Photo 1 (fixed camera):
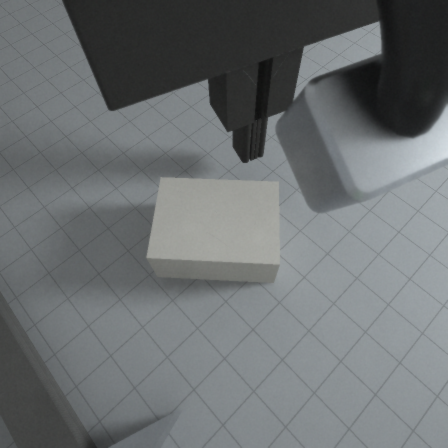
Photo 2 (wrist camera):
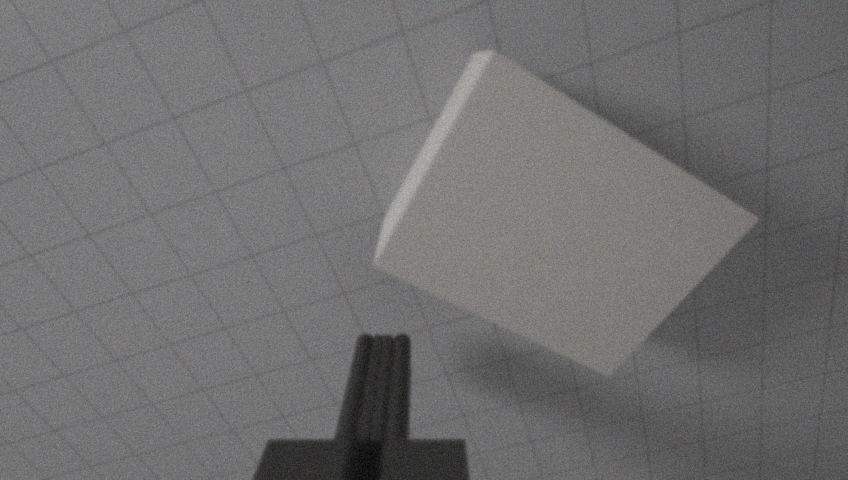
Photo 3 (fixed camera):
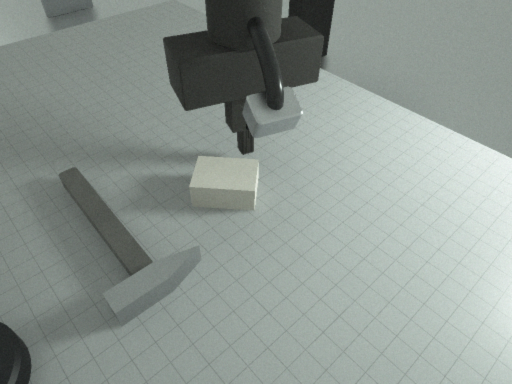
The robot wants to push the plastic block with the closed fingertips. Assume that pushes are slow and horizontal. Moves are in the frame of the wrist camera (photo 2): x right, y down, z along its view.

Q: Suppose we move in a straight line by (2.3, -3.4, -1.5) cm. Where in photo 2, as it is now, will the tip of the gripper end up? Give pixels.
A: (473, 233)

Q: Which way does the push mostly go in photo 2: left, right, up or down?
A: up

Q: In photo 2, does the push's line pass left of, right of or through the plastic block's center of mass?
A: Left of it

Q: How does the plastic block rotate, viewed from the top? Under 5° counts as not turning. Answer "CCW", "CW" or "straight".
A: CW

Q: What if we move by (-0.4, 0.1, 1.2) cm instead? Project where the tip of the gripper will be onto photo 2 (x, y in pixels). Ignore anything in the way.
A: (376, 350)

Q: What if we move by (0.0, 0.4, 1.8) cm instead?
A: (390, 355)
